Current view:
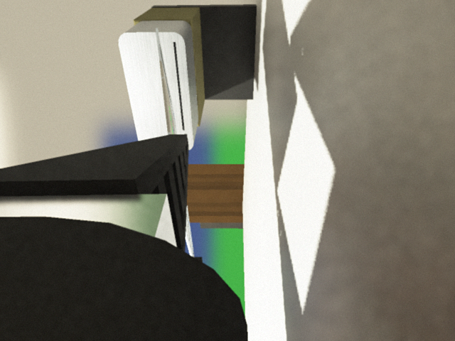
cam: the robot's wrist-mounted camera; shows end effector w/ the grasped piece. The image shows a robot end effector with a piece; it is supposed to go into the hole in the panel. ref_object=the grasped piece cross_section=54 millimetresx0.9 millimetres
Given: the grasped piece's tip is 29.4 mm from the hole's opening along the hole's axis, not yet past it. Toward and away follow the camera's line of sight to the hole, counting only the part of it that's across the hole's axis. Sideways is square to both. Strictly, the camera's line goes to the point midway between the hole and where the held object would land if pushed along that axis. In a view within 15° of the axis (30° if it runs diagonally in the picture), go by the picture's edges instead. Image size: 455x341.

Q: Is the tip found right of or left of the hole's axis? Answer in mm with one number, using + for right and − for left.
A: -8

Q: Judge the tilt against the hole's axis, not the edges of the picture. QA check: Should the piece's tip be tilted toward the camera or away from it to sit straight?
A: The tip should be tilted 11.4° away from the camera.

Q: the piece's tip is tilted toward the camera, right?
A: yes

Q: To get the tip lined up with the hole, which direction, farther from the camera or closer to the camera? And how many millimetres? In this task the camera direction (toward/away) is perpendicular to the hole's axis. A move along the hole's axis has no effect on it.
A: 13 mm farther

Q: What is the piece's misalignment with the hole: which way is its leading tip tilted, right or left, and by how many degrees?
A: Left, 19.6 degrees

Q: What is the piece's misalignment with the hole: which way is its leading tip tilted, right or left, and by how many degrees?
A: Left, 19.6 degrees

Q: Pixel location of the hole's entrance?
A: [179, 89]

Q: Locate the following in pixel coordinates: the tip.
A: [166, 80]

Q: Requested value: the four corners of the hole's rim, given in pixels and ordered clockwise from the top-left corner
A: [173, 43], [175, 43], [184, 129], [182, 129]

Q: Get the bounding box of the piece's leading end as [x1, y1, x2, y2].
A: [156, 30, 174, 117]

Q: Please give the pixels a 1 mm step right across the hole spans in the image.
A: 1.7

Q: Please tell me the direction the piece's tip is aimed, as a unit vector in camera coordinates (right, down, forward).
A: [-0.19, -0.80, 0.57]

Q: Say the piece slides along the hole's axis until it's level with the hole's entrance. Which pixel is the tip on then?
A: [175, 63]

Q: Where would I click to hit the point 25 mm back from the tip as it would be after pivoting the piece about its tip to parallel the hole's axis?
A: [156, 99]
